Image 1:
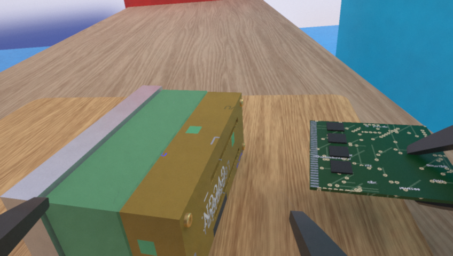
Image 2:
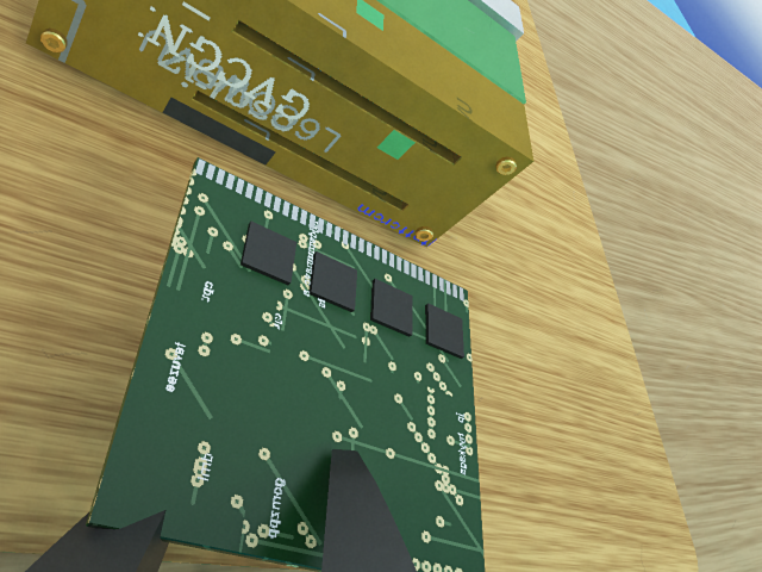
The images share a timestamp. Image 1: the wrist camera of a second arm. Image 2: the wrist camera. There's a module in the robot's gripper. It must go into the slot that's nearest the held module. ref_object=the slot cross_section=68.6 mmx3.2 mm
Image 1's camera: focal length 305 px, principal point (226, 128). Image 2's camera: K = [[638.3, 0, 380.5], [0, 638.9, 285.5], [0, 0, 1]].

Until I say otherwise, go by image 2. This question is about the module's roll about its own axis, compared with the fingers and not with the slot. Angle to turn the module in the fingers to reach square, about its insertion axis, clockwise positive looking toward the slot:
-31°
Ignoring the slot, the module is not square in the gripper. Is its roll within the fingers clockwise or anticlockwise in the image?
Clockwise
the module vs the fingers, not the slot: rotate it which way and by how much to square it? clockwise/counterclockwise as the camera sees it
counterclockwise, 31°
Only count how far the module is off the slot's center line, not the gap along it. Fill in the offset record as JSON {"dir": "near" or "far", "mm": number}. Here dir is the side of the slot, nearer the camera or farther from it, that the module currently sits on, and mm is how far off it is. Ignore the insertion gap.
{"dir": "near", "mm": 2.8}
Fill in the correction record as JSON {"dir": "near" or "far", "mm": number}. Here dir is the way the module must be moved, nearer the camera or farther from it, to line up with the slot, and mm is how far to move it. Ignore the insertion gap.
{"dir": "far", "mm": 2.8}
